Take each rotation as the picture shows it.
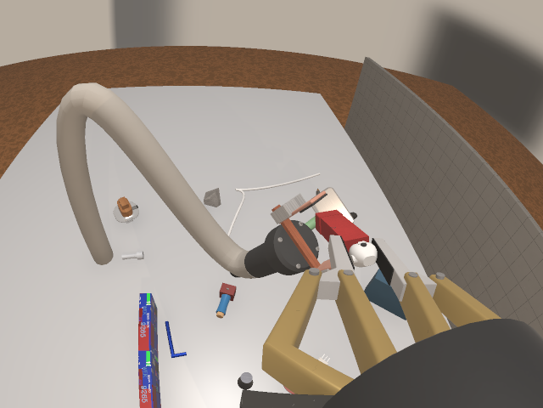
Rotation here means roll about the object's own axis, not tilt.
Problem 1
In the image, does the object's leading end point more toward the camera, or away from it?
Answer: away

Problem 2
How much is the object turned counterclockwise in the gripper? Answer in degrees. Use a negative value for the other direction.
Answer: 9.6
